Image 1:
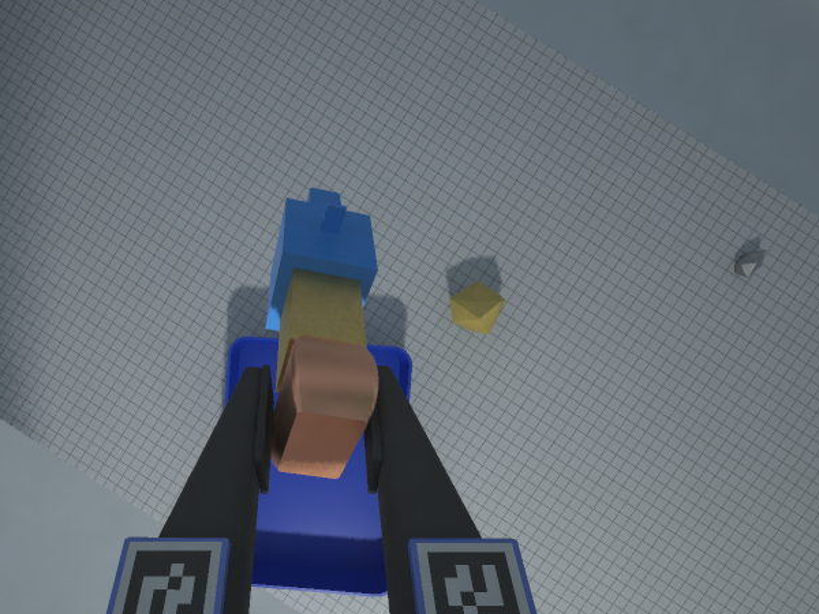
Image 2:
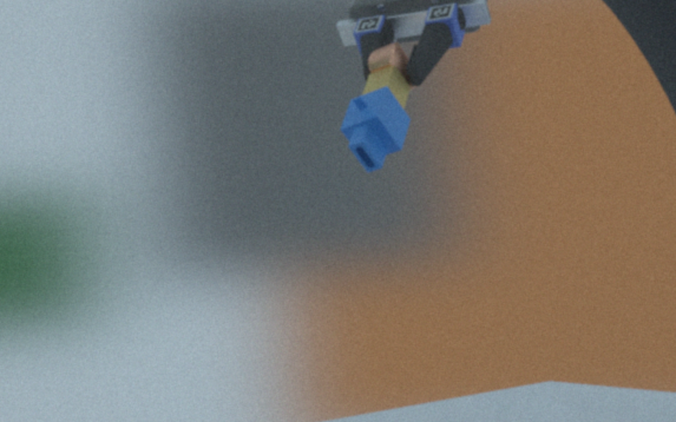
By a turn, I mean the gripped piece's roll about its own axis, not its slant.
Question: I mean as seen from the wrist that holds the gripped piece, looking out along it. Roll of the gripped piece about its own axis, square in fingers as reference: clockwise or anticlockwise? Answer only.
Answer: Clockwise

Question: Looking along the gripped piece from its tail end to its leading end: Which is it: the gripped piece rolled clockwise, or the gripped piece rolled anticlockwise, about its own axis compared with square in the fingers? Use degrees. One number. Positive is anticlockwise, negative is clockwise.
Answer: -14
